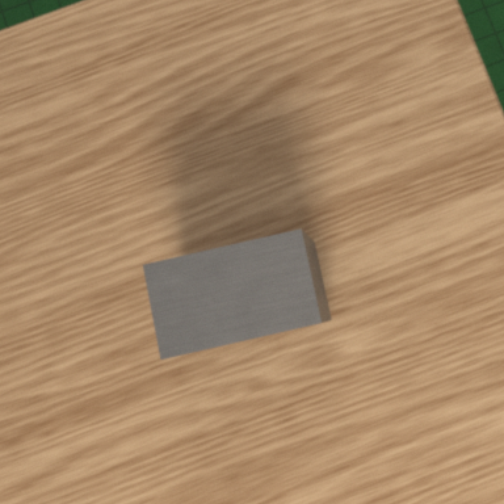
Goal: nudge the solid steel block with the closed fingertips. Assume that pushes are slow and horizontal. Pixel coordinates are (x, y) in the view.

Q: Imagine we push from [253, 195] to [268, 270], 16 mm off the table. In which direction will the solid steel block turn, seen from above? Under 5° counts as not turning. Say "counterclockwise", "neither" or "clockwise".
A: clockwise
